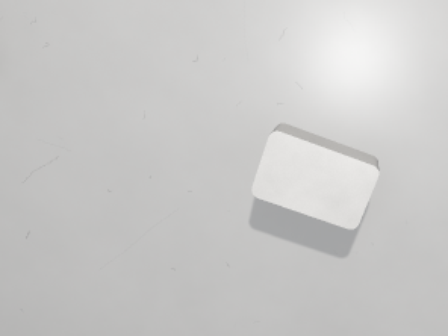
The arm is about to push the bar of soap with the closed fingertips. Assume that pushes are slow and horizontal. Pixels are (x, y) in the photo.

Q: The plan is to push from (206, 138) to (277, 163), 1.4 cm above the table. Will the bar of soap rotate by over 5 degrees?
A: No.
